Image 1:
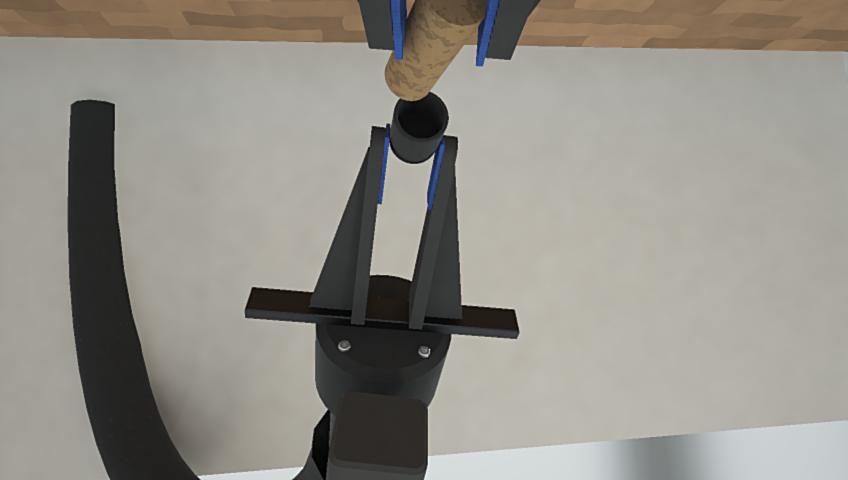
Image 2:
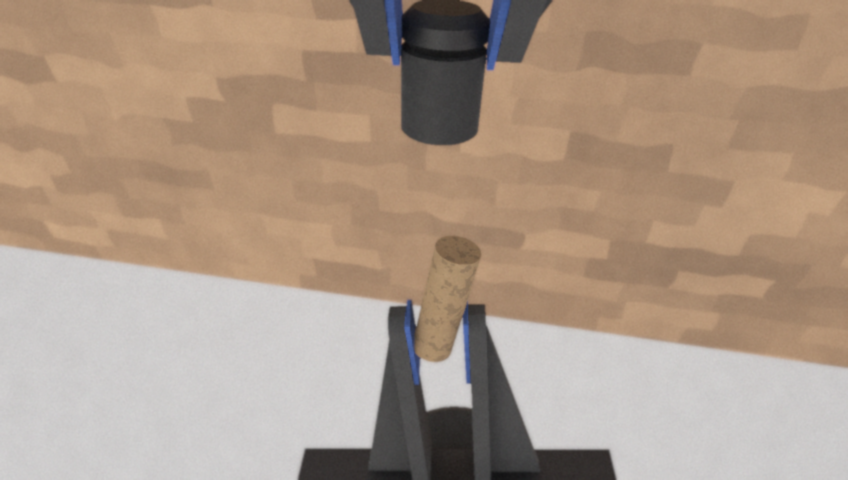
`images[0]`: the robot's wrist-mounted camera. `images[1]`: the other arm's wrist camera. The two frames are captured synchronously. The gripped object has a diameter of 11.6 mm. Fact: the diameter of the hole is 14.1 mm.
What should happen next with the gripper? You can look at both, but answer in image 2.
Tilt the gripped object's tail end 8 degrees right and 3 degrees away from the camera, pivoting on its tip. Move the gripped object 6.5 mm left and 3.1 mm away from the camera. Then slide it straight in.
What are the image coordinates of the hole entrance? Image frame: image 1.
(421, 115)
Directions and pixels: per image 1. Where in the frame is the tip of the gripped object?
(409, 76)
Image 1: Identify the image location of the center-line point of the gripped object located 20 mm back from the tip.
(433, 35)
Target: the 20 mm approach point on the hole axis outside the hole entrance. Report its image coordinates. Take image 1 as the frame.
(431, 85)
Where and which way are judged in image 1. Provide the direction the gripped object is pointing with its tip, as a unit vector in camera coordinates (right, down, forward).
[-0.26, 0.07, 0.96]
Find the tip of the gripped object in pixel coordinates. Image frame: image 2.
(458, 249)
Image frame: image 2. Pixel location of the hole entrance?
(439, 128)
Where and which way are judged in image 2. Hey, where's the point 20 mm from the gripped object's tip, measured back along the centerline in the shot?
(442, 308)
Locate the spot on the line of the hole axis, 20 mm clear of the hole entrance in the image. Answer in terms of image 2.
(434, 206)
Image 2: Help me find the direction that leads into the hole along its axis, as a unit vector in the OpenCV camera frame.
[0.04, -0.78, -0.62]
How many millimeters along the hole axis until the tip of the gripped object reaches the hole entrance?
30.2 mm
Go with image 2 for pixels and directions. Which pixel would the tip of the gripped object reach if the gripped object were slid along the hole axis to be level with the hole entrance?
(469, 137)
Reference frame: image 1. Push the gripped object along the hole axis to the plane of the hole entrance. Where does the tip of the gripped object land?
(398, 123)
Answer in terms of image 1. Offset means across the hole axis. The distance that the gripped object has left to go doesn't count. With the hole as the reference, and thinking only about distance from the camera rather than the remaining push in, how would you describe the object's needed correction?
Further from the camera
